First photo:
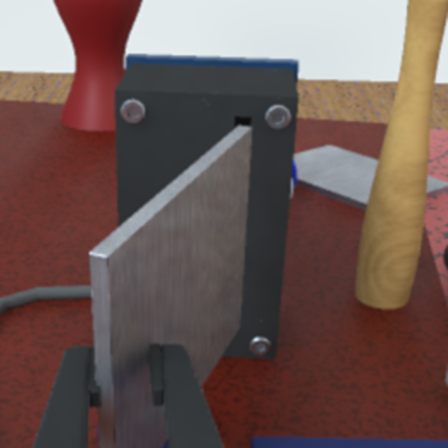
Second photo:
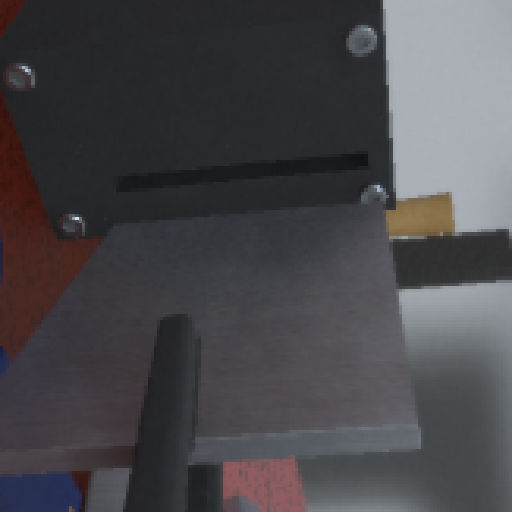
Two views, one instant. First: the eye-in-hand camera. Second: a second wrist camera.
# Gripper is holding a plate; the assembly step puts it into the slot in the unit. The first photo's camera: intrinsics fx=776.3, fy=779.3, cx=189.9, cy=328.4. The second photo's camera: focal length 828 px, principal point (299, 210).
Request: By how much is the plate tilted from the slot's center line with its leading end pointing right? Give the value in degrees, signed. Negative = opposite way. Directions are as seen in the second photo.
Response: 4

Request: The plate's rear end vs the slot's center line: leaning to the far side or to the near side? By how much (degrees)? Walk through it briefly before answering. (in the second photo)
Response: If it were straight, the plate would be seen about 37° from end-on
It's seen about 21° from end-on
Its rear end leans 37 - 21 = 16° to the near side, so its leading end points to the far side
Answer: near side, 16°

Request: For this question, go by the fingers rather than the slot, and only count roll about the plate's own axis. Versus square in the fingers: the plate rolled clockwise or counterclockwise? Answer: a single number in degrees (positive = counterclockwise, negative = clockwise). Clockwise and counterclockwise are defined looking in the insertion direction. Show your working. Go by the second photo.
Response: Across its leading end, its midline runs from (116, 231) to (384, 208)
Square in the fingers, that would run from (115, 231) to (384, 208)
So it's rolled about 0°
Answer: 0
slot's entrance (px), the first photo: (237, 218)
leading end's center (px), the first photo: (239, 232)
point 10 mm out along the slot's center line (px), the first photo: (237, 231)
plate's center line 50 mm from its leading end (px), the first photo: (173, 313)
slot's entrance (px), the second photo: (239, 173)
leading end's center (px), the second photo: (248, 220)
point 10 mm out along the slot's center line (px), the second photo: (236, 197)
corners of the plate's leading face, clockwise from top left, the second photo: (114, 224), (383, 200), (385, 216), (117, 239)
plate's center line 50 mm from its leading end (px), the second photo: (216, 323)
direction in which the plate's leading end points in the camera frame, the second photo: [0.05, -0.33, 0.94]
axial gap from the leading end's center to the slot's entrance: 18.4 mm
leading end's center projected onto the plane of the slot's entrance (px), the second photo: (252, 174)
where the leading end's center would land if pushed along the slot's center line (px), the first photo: (240, 209)

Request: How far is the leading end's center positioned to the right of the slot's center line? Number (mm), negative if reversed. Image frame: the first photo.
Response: 0.7
